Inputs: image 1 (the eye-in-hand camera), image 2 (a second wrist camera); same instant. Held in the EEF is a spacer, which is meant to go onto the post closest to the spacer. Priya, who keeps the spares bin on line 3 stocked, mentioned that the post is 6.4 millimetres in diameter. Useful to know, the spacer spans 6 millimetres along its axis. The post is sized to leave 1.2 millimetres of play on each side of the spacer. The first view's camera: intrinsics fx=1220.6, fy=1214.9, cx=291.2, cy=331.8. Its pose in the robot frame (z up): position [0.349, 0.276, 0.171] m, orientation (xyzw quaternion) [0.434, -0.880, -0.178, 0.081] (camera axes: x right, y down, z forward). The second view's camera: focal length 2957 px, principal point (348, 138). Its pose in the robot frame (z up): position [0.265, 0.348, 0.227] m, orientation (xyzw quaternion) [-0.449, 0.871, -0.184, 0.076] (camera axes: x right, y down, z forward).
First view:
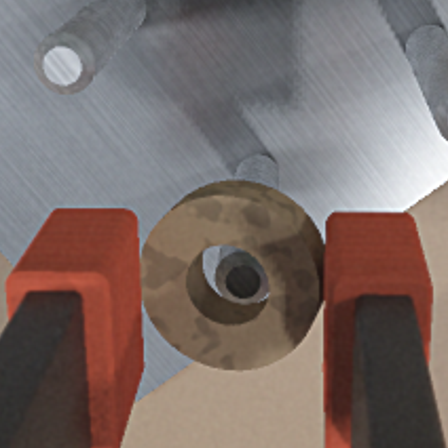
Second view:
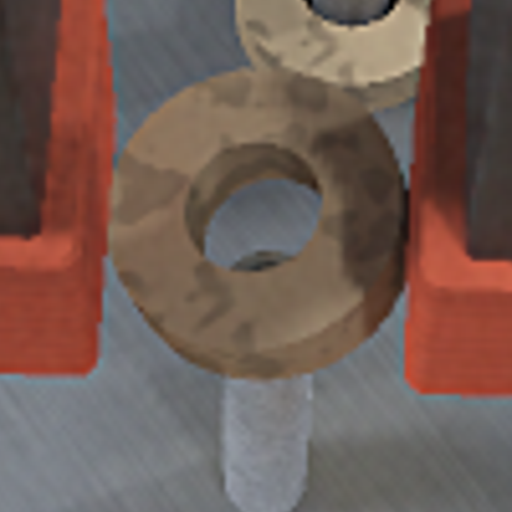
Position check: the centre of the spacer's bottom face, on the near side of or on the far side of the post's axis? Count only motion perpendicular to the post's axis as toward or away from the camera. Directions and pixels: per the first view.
Near side
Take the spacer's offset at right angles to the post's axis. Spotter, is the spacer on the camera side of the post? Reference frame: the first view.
Yes
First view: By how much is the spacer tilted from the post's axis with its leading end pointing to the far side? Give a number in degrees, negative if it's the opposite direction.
-2
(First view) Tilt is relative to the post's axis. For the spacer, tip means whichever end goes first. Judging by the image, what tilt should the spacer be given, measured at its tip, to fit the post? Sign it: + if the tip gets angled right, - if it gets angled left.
-11°
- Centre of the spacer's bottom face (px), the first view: (242, 265)
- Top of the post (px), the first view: (243, 282)
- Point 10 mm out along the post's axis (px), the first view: (238, 316)
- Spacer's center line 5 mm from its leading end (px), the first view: (230, 281)
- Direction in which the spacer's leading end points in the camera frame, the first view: [0.20, -0.38, 0.90]
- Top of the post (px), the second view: (268, 289)
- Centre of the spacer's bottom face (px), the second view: (271, 242)
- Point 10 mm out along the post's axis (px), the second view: (270, 234)
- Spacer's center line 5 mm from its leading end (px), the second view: (256, 213)
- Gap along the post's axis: 1.9 mm
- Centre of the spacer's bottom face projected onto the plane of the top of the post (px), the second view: (270, 252)
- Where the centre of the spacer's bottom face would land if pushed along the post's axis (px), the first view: (243, 259)
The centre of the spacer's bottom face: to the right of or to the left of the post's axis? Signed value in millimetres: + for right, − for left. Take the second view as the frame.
0.1
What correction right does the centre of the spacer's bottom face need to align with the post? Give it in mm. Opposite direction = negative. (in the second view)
-0.1
